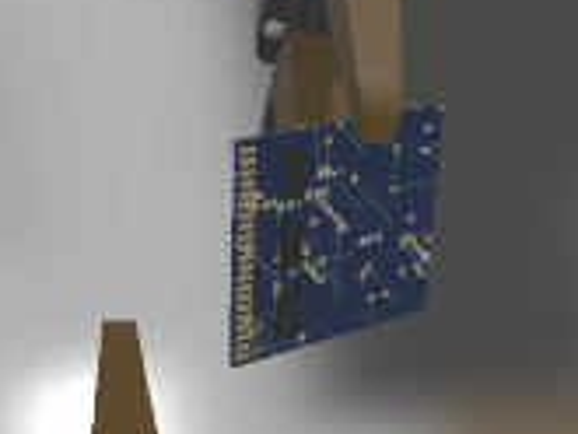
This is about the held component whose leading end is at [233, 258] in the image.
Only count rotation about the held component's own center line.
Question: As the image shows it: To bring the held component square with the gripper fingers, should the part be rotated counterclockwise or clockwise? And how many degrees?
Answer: clockwise, 18°
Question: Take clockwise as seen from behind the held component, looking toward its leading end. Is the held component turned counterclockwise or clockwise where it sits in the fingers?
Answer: clockwise
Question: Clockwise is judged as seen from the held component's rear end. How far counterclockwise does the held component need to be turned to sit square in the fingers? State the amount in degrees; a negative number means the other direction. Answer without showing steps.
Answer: 18
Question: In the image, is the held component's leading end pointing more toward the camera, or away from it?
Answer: toward
